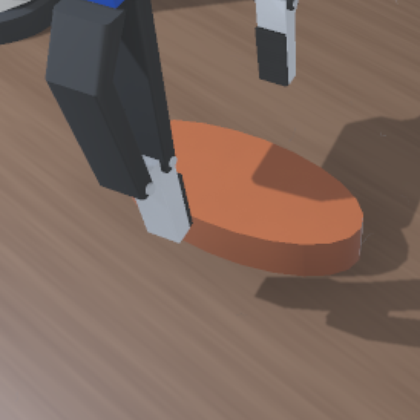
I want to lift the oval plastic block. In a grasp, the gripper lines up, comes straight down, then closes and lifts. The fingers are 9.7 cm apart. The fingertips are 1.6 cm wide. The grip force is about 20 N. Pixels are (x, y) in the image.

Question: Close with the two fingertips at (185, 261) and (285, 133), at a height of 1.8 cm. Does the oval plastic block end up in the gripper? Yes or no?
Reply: Yes
